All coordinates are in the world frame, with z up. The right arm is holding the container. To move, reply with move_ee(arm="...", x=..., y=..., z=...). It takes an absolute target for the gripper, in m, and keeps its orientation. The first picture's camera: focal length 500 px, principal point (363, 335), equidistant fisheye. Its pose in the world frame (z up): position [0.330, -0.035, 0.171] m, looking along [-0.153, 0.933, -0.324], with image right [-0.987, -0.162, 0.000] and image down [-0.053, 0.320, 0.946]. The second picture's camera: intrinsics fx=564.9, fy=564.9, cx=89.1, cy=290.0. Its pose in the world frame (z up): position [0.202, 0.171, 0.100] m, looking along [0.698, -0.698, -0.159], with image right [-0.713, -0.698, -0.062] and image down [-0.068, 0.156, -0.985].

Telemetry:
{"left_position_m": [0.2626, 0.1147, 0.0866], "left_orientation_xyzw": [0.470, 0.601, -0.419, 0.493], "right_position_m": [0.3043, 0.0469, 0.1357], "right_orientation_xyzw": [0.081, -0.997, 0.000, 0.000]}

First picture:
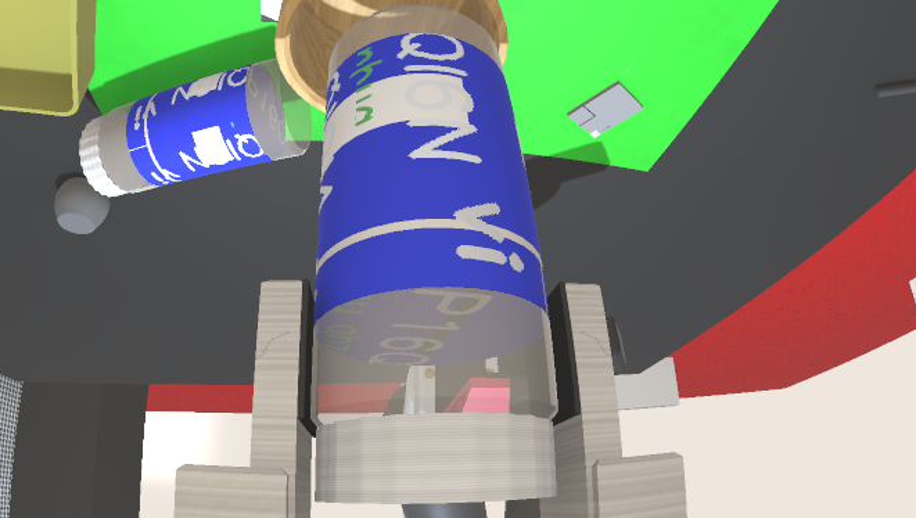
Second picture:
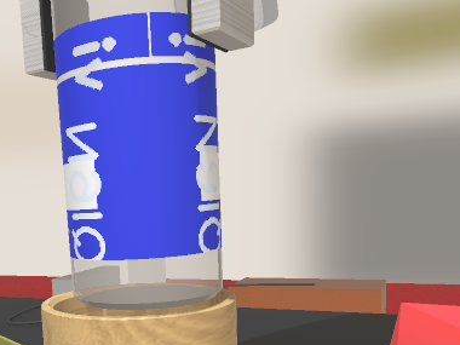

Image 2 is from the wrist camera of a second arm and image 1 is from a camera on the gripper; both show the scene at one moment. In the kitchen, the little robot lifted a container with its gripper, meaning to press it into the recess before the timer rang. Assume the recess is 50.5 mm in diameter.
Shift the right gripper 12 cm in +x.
move_ee(arm="right", x=0.4243, y=0.0469, z=0.1357)
